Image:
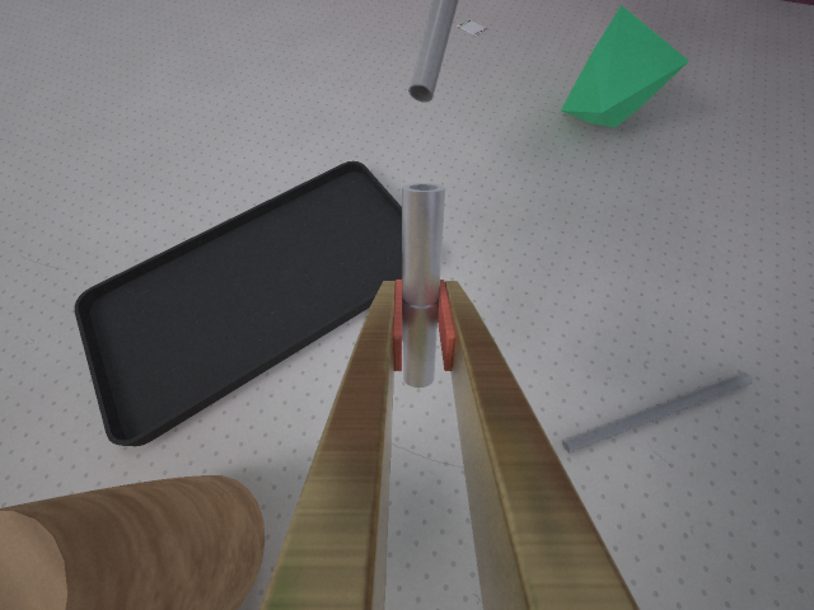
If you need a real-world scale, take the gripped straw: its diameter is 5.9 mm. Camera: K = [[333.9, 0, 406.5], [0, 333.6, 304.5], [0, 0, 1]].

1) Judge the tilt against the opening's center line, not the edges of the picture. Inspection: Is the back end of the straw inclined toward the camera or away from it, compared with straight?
The back end is inclined 33° away from the camera.
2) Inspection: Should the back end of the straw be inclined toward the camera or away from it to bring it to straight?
The back end should be inclined 33° toward the camera.
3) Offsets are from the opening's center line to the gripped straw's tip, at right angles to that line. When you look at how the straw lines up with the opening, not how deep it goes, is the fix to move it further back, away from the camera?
No
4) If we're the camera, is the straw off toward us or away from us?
away from us
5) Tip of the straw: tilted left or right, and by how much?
Left by 13°
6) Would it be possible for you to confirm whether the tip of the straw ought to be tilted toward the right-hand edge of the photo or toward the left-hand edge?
It ought to be tilted toward the right-hand edge.
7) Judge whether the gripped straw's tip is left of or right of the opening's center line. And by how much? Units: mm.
left, 1.2 mm
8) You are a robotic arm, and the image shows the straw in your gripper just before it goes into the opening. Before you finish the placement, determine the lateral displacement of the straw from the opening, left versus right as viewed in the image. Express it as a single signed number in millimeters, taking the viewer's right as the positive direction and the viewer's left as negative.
-1.2 mm
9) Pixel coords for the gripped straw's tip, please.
(420,93)
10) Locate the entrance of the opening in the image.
(423,187)
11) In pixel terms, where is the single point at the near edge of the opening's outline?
(423,190)
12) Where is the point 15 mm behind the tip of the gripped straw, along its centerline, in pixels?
(436,32)
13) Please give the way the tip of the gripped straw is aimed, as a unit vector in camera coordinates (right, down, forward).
[-0.25, 0.97, -0.03]
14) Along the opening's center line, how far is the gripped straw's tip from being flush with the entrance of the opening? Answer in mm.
19.8 mm
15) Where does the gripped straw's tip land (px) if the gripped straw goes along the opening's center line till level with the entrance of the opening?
(419,182)
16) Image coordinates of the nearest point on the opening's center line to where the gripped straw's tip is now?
(426,92)
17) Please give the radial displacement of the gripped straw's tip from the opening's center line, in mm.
5.6 mm
